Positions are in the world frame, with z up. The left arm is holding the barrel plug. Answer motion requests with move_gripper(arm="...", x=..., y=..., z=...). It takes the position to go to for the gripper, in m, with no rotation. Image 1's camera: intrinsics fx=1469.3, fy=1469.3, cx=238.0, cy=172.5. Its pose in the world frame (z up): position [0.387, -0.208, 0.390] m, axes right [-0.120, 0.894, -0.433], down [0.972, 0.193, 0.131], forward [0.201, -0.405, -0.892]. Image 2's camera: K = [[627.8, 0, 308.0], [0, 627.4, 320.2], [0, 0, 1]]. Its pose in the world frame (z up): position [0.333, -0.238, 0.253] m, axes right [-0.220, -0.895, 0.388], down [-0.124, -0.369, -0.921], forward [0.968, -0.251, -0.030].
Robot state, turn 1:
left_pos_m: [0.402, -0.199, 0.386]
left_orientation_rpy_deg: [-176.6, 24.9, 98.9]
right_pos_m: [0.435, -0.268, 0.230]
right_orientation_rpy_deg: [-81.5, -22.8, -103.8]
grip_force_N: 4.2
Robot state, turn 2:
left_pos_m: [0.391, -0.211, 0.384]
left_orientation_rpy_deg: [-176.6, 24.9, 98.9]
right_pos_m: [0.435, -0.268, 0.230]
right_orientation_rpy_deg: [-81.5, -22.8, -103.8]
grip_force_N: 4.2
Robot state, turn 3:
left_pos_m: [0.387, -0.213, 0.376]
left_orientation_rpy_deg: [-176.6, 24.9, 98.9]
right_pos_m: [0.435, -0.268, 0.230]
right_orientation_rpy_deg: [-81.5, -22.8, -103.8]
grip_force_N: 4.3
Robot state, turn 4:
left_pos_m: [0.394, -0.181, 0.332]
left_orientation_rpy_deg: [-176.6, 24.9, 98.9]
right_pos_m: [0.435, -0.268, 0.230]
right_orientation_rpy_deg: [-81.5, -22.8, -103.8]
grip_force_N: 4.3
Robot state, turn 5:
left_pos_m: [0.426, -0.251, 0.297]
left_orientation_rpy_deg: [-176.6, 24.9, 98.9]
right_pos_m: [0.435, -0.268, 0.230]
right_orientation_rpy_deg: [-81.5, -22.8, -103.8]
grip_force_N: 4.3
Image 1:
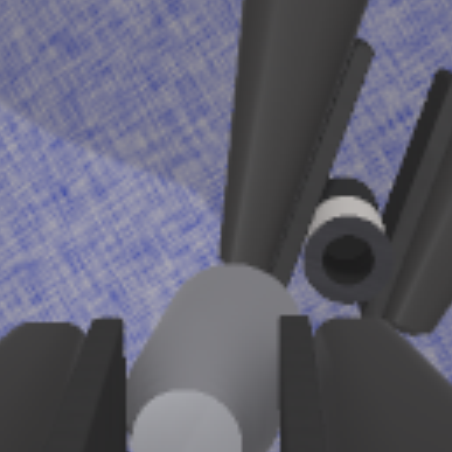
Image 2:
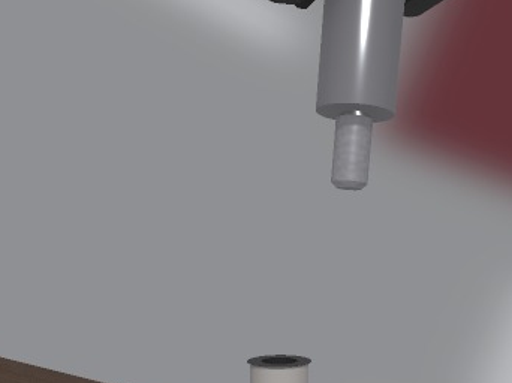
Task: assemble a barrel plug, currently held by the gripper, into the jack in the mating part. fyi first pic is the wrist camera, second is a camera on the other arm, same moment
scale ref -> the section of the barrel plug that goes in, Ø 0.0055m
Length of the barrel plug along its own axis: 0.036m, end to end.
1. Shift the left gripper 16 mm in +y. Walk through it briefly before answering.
Now at [0.426, -0.251, 0.297]
Move by [0.000, 0.016, 0.000]
x: 0.426 + 0.000 = 0.426
y: -0.251 + 0.016 = -0.235
z: 0.297 + 0.000 = 0.297
=> move_gripper(arm="left", x=0.426, y=-0.235, z=0.297)

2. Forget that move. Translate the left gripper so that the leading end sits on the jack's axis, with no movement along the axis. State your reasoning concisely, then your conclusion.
Now at [0.426, -0.251, 0.297]
Move by [0.002, 0.009, -0.004]
x: 0.426 + 0.002 = 0.428
y: -0.251 + 0.009 = -0.242
z: 0.297 - 0.004 = 0.293
=> move_gripper(arm="left", x=0.428, y=-0.242, z=0.293)
